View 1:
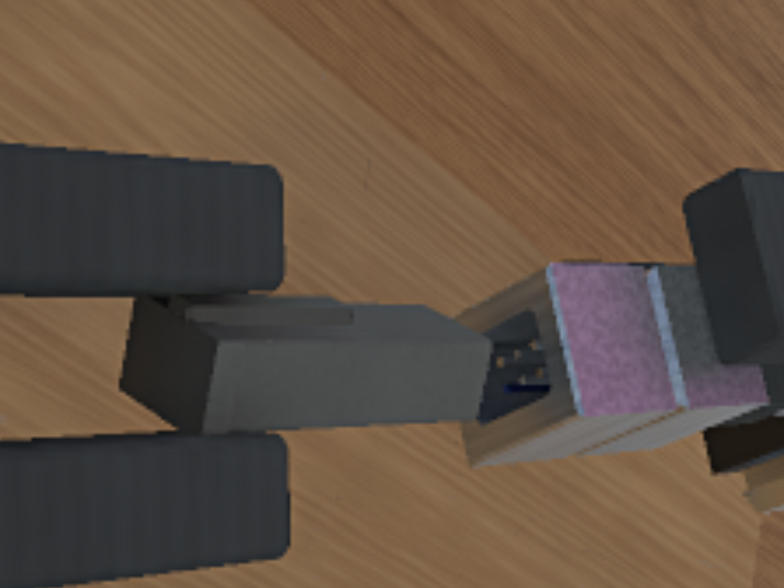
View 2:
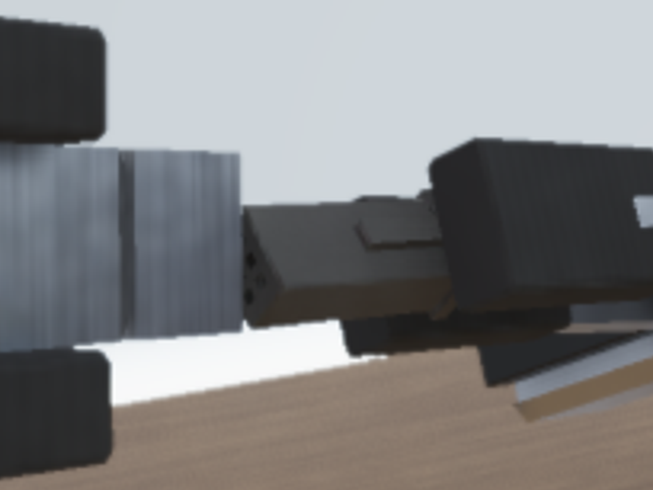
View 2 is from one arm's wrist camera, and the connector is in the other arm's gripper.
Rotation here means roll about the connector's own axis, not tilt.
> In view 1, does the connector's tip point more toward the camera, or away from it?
away
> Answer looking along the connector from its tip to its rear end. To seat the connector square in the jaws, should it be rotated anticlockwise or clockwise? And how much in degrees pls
20° clockwise
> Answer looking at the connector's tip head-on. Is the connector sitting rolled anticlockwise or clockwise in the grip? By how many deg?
20° anticlockwise
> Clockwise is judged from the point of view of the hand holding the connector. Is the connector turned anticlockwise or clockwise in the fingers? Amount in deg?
20° clockwise
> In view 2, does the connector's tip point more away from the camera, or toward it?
toward
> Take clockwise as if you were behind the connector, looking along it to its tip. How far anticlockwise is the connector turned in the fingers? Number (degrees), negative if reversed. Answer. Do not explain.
-20
